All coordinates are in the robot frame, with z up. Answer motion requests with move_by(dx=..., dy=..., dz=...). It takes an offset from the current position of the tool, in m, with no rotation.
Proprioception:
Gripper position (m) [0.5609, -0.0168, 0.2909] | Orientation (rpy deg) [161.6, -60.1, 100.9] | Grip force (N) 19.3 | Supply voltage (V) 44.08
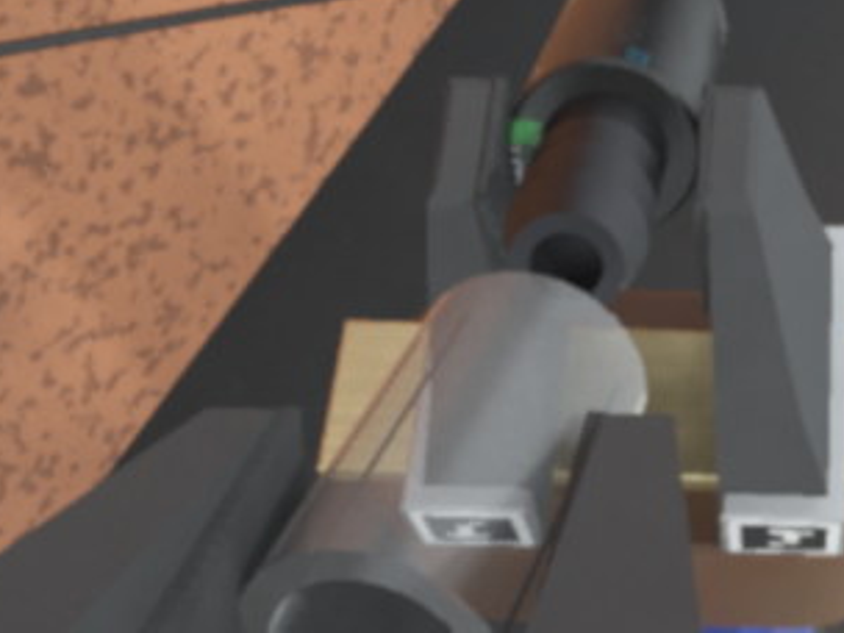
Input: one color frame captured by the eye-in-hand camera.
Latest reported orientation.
[161.6, -60.1, 100.9]

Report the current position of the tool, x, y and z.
[0.5609, -0.0168, 0.2909]
